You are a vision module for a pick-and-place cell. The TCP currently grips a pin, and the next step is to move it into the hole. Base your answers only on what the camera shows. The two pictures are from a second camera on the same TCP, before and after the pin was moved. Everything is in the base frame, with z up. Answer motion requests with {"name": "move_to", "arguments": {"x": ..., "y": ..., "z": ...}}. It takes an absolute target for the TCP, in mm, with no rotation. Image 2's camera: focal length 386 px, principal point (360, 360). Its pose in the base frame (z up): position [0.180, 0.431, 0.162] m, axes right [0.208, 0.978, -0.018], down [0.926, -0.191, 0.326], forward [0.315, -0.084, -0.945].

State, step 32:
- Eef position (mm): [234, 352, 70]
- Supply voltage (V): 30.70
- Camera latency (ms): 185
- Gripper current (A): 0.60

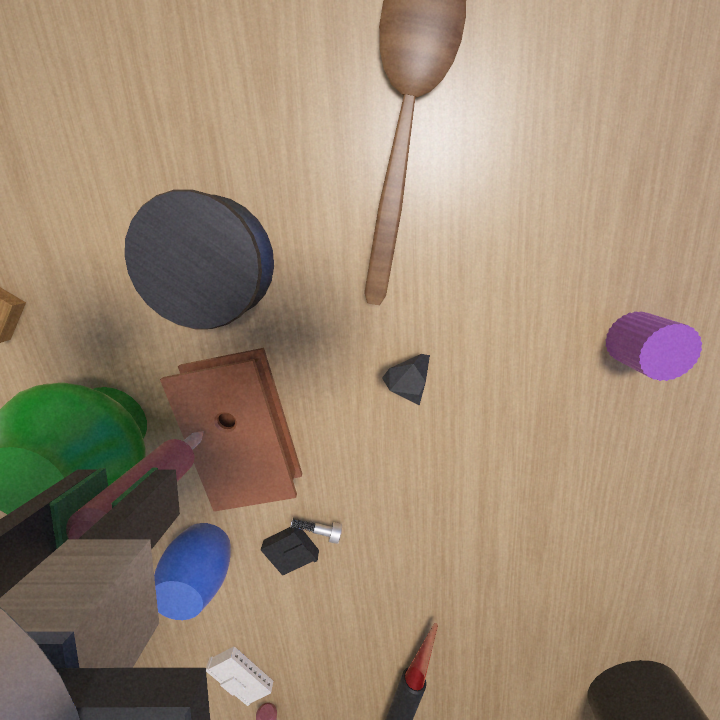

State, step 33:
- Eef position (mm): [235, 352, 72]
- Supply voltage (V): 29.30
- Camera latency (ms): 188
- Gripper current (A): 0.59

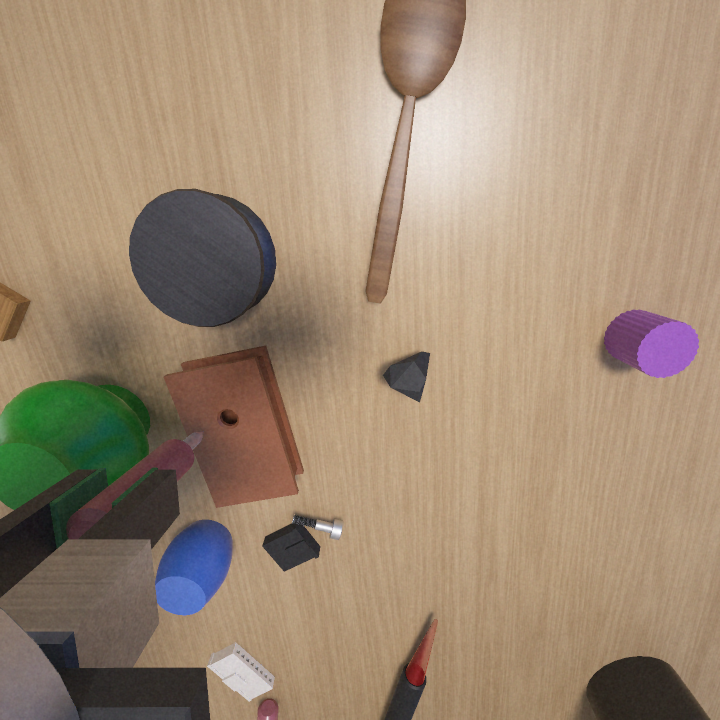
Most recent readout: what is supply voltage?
29.30 V
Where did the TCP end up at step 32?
[234, 352, 70]
